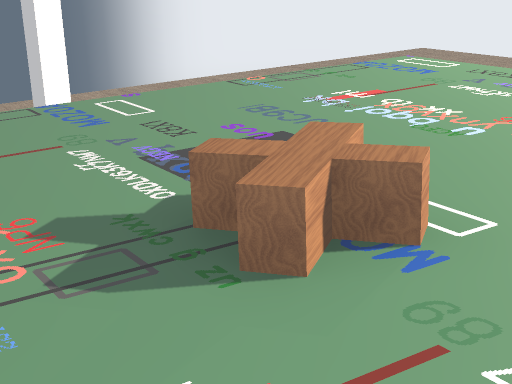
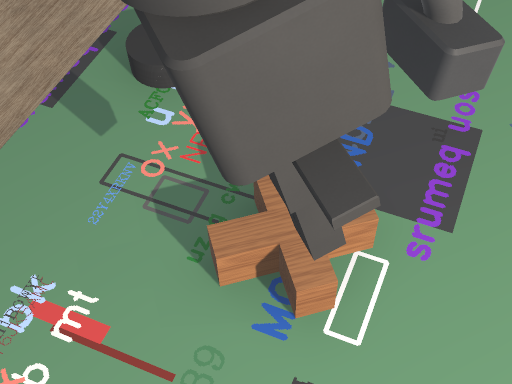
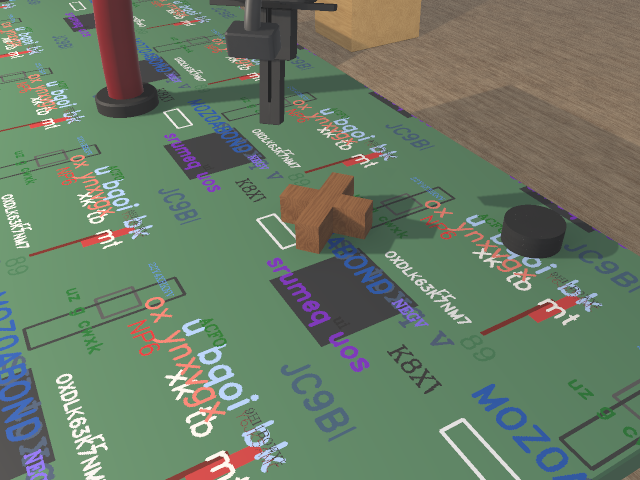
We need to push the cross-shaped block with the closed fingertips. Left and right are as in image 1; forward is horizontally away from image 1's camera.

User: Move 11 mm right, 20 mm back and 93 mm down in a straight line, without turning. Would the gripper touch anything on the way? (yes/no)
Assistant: no
